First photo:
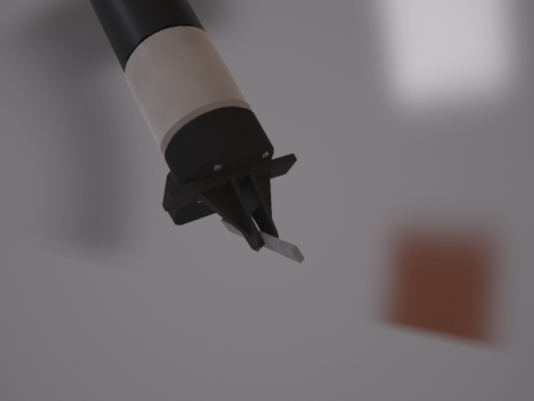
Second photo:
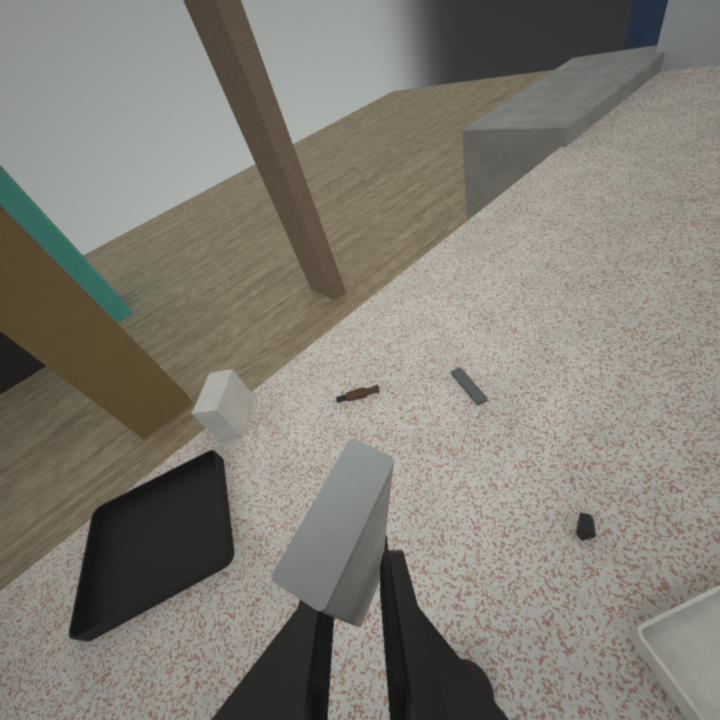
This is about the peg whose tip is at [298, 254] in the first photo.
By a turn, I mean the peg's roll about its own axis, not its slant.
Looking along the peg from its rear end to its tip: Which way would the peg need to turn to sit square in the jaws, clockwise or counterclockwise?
Counterclockwise
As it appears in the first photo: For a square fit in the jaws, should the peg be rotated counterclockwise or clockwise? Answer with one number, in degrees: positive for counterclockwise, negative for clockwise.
-28
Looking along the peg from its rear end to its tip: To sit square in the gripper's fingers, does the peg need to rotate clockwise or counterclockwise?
Counterclockwise
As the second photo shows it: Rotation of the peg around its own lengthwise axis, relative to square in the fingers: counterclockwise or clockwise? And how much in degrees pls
Clockwise, 28°
